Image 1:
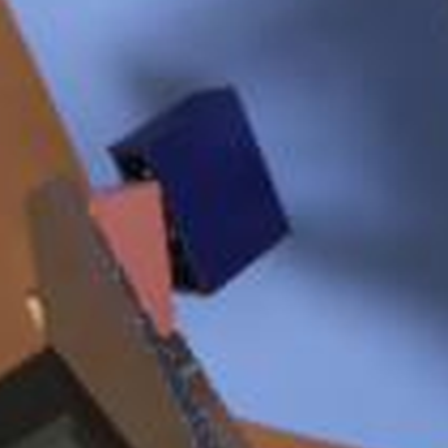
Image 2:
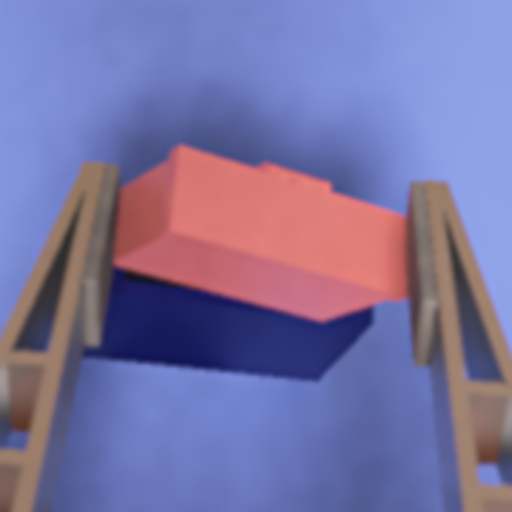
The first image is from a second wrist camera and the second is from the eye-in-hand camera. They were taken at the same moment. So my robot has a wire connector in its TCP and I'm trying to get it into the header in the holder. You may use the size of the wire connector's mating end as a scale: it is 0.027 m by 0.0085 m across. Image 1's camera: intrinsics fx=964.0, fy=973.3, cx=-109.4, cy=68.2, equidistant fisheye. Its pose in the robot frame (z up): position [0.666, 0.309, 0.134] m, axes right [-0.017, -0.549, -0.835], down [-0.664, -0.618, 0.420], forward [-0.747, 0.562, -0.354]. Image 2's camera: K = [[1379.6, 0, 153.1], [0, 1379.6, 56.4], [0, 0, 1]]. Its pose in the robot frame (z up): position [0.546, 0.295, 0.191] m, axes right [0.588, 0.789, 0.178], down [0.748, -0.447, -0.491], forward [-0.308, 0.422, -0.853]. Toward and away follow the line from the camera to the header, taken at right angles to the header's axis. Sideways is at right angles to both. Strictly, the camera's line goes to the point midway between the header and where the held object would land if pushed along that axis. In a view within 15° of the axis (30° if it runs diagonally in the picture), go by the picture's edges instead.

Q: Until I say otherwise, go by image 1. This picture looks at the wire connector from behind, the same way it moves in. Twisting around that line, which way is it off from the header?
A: Clockwise.

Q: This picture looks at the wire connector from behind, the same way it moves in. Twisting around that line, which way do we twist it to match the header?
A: Counterclockwise.

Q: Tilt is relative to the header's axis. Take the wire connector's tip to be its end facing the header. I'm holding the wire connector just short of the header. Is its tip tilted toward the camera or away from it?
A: Away from the camera.

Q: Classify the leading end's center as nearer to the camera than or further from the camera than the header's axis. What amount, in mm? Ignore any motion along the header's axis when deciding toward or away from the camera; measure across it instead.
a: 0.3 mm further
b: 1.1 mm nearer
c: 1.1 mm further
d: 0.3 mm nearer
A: b

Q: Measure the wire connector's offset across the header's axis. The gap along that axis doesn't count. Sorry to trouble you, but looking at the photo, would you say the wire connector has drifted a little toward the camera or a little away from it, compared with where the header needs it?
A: toward

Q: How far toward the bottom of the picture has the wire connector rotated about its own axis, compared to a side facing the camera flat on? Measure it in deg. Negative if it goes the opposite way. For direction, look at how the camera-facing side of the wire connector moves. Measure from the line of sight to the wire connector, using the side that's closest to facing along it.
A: 14.2

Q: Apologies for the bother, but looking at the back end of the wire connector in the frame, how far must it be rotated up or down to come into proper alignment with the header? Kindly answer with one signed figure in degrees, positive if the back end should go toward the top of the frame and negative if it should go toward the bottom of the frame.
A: -13.9°

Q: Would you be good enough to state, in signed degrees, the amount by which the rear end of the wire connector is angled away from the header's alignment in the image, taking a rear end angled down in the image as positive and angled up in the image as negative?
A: -13.9°

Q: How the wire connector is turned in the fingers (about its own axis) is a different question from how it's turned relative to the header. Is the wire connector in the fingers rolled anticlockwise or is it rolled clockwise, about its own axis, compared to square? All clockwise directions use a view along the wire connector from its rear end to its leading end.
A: Clockwise

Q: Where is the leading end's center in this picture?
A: (153, 255)

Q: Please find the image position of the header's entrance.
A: (158, 222)

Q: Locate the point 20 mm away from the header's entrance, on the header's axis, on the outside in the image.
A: (75, 278)

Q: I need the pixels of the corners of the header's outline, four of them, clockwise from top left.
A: (115, 155), (143, 153), (201, 289), (171, 285)

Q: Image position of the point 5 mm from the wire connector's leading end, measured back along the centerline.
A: (132, 262)

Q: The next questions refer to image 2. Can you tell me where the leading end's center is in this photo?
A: (222, 256)

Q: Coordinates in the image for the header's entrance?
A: (244, 257)

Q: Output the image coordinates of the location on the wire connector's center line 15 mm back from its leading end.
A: (294, 224)

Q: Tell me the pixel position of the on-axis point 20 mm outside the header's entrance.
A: (288, 186)

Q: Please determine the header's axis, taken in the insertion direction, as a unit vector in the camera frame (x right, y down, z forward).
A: [-0.18, 0.49, 0.85]

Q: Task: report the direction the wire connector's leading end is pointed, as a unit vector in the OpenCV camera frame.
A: [-0.46, 0.34, 0.82]

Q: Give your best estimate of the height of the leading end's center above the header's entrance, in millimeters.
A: 5.4 mm

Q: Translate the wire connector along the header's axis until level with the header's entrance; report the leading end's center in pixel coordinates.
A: (211, 274)

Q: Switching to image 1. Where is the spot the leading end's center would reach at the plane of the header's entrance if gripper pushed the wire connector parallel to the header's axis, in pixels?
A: (174, 240)

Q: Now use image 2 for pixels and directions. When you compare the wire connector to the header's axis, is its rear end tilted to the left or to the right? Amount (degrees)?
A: Right, 18.0°

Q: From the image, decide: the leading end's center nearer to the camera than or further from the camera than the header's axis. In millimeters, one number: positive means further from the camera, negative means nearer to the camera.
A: -4.0

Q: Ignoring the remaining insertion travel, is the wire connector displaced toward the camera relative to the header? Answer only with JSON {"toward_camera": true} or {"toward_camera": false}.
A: {"toward_camera": true}
